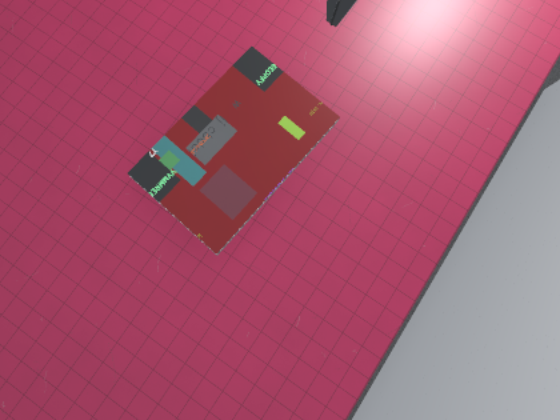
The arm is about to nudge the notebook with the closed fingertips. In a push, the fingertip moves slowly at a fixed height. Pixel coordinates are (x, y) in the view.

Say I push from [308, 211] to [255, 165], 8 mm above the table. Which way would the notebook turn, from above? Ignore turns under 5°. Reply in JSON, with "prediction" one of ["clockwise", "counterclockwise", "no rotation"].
{"prediction": "no rotation"}
